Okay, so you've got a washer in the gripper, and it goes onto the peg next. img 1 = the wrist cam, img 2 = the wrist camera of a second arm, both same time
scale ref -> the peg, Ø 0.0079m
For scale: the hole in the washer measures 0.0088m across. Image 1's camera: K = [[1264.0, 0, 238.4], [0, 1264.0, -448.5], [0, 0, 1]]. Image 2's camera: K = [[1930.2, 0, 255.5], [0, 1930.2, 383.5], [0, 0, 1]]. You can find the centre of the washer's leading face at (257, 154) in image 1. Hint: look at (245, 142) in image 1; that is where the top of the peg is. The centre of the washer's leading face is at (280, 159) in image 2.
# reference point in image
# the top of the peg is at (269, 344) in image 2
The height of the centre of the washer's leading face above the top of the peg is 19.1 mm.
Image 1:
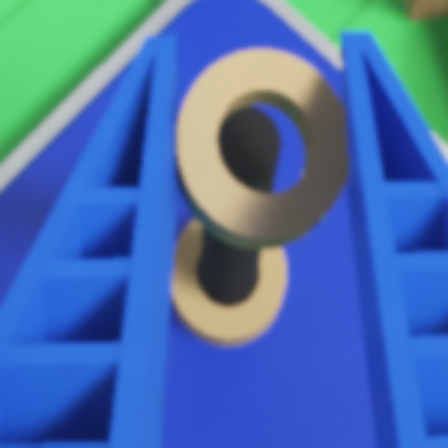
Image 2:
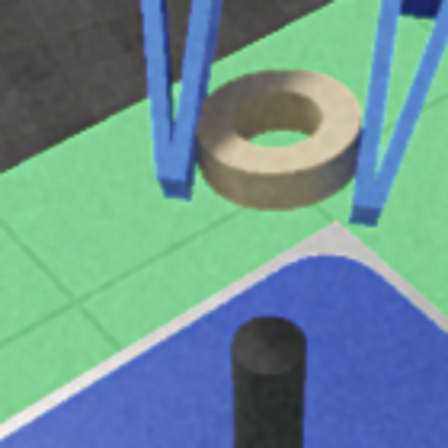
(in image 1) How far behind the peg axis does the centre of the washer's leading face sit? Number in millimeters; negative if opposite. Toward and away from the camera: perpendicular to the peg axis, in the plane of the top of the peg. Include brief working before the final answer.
Image 1: bottom at (257, 154), peg at (245, 142)
Image 2: bottom at (280, 159), peg at (269, 344)
Let g be the gap along the axis, d the offset away from image 1's camera, and s the offset to the right in image 1
s ≈ 1.4 mm
In image 1 it looks -0.9 mm out along the axis: 0.33 g + 0.94 d - 0.01 s = -0.9
In image 2 it looks 18.0 mm out along the axis: 0.63 g - 0.74 d + 0.21 s = 18.0
Solving: g = 19.1 mm, d = -7.7 mm
So: -7.7

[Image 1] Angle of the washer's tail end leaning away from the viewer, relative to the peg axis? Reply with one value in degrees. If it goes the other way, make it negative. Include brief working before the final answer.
Bottom at (257, 154)
10 mm back along its center line: (273, 124)
If it were straight, that would be at (263, 114)
The difference has a component of 8.6 px toward the viewer
At about 11.81 px/mm, that's 8.6 / 11.81 = 0.7 mm
Its tail end leans asin(0.7 / 10) = 4° that way, so its bottom points away from the viewer
So: -4

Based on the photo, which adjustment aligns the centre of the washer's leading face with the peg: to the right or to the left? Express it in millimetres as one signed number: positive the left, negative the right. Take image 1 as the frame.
+1.4

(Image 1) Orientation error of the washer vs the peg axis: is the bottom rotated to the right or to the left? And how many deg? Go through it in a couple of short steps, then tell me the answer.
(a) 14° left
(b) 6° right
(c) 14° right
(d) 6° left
Bottom at (257, 154)
10 mm back along its center line: (273, 124)
If it were straight, that would be at (263, 114)
The difference has a component of 11.2 px to the right
At about 11.56 px/mm, that's 11.2 / 11.56 = 1.0 mm
Its tail end leans asin(1.0 / 10) = 6° that way, so its bottom points to the left
So: d

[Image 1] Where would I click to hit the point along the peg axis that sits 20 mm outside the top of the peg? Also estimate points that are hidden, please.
(255, 67)

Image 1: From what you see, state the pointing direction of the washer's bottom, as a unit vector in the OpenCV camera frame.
[-0.13, 0.62, 0.77]

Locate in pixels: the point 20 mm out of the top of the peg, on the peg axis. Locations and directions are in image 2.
(271, 209)

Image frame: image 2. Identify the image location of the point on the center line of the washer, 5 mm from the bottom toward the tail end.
(277, 119)

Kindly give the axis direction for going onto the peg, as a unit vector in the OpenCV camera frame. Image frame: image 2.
[-0.01, 0.62, 0.79]

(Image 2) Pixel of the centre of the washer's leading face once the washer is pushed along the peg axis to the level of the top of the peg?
(277, 288)

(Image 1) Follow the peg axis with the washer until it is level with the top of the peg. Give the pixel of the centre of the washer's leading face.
(247, 218)
